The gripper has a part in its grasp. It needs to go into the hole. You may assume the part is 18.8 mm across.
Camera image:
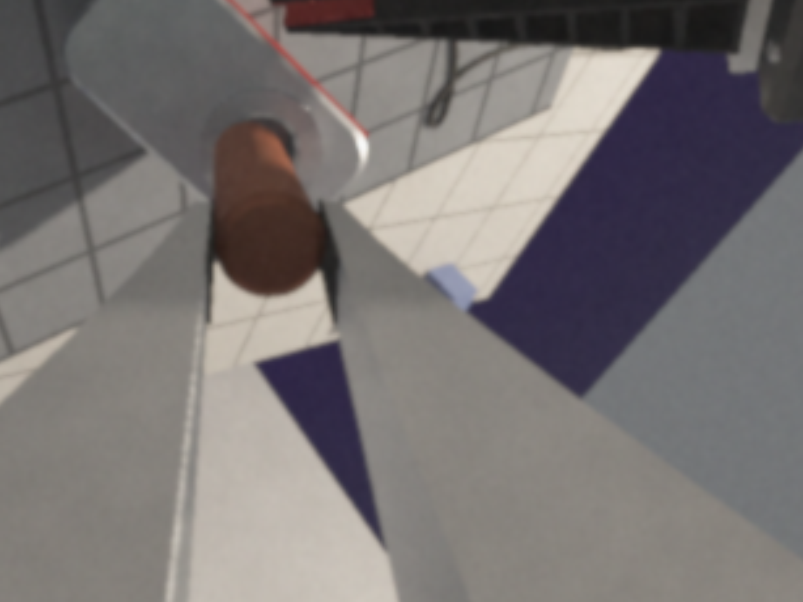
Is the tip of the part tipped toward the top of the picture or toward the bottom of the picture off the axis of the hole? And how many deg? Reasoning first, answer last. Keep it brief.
Tip at (247, 155)
50 mm back along its center line: (257, 194)
If it were straight, that would be at (250, 195)
The difference has a component of 0.4 px toward the top of the picture
At about 4.57 px/mm, that's 0.4 / 4.57 = 0.1 mm
Its tail end leans asin(0.1 / 50) = 0° that way
=> 0 deg
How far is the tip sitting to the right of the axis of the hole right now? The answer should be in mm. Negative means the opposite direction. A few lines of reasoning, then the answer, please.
Tip at (247, 155), hole at (261, 152)
Gap along the axis ≈ 3.3 mm
Pushed straight in, it lands at (246, 153)
Its miss has a component of 14.4 px left
Scale that way ≈ 3.61 px/mm
Offset = 14.4 / 3.61 = 4.0 mm
=> -4.0
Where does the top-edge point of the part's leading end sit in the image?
(247, 127)
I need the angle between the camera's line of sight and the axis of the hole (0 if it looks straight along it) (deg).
10 deg
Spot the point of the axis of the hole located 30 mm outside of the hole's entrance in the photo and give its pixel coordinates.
(265, 172)
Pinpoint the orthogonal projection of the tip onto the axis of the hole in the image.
(261, 154)
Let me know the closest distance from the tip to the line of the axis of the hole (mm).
4.0 mm
